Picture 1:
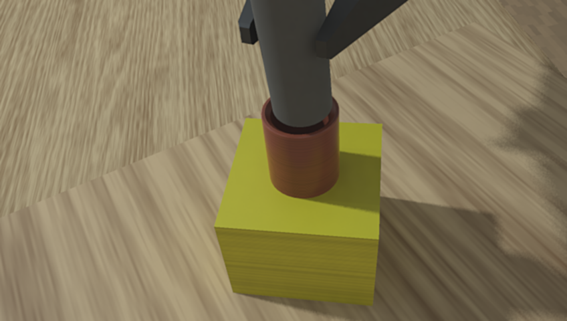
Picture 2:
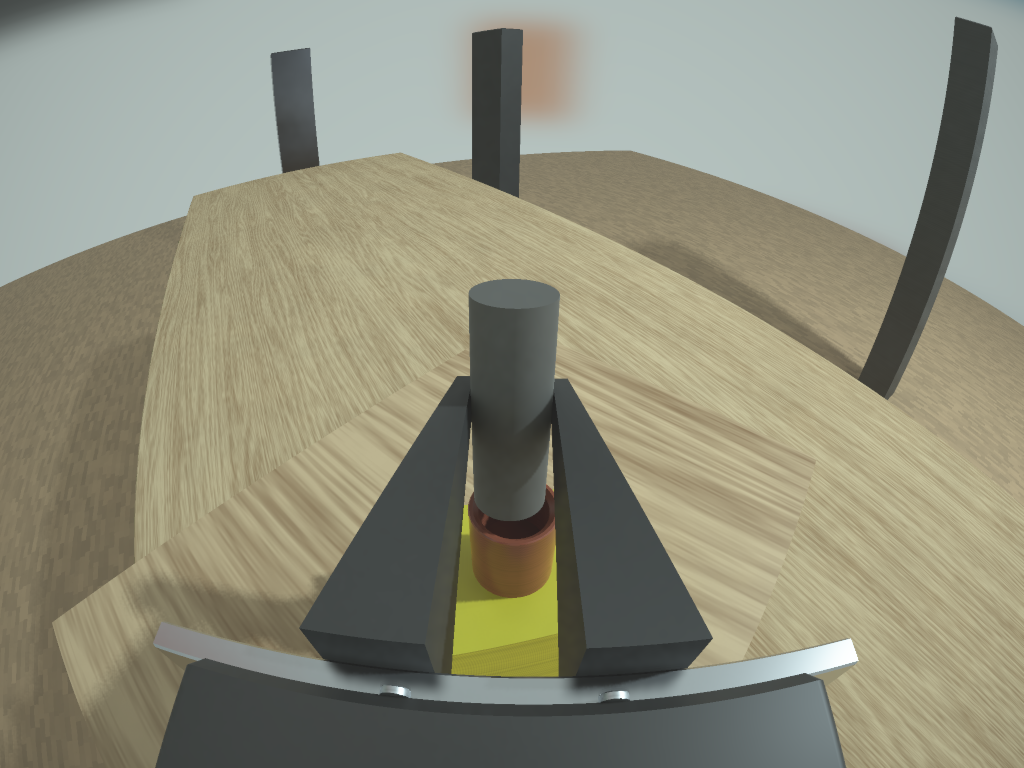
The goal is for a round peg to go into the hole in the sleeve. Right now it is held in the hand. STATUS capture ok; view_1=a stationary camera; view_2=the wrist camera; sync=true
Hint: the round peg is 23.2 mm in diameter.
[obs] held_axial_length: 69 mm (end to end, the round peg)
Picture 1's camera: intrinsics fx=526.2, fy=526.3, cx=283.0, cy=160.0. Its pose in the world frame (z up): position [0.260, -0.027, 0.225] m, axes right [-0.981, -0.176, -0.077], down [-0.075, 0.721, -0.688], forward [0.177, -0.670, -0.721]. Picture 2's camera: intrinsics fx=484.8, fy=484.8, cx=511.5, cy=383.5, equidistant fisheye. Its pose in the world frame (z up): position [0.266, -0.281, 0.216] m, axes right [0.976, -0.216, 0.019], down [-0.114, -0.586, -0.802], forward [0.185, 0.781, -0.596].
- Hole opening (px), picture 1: [299, 110]
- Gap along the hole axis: 4.4 mm
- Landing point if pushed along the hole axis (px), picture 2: [509, 504]

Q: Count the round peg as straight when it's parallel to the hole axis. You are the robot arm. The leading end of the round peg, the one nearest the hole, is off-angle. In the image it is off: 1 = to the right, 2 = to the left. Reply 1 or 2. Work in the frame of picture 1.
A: 1

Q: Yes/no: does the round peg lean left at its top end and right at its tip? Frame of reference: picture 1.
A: yes
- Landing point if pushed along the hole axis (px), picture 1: [302, 112]

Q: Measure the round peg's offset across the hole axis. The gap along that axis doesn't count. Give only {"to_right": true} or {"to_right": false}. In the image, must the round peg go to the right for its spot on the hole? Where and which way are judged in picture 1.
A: {"to_right": false}
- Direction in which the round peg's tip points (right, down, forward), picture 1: [0.12, 0.60, 0.79]

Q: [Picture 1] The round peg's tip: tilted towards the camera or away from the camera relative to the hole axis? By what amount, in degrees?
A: Away, 6°

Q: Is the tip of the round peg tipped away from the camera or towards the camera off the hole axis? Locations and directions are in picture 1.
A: Away
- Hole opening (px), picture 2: [514, 506]
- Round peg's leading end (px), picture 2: [509, 495]
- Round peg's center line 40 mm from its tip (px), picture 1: [290, 19]

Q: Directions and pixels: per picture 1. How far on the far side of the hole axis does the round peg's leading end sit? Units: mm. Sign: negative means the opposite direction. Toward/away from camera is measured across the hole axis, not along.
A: -1.6

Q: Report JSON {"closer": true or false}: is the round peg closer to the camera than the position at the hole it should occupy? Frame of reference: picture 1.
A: {"closer": true}
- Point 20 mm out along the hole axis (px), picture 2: [515, 465]
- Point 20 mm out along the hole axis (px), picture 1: [296, 68]
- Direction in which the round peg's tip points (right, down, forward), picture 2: [-0.02, 0.87, 0.50]
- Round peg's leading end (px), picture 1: [302, 104]
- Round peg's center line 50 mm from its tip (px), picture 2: [512, 359]
